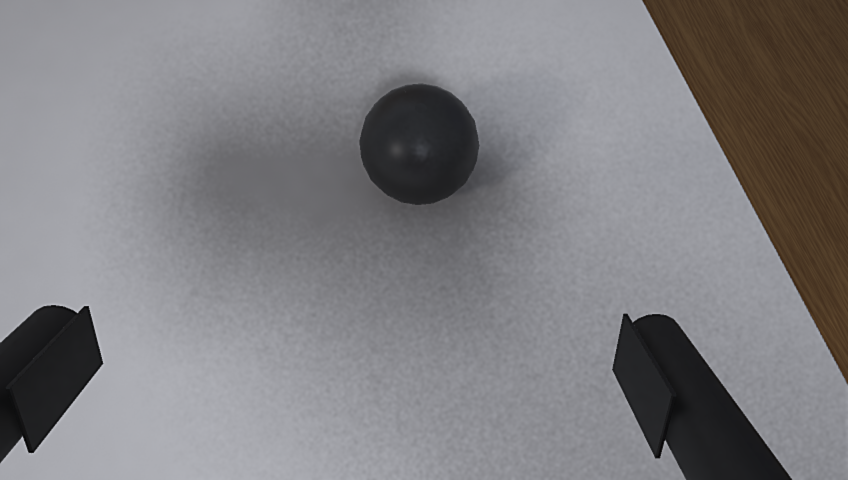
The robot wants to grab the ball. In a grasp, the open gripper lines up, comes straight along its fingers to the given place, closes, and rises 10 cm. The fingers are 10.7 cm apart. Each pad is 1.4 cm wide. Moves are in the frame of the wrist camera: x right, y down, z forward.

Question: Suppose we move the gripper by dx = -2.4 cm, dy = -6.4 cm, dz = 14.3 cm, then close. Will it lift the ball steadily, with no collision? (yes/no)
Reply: no
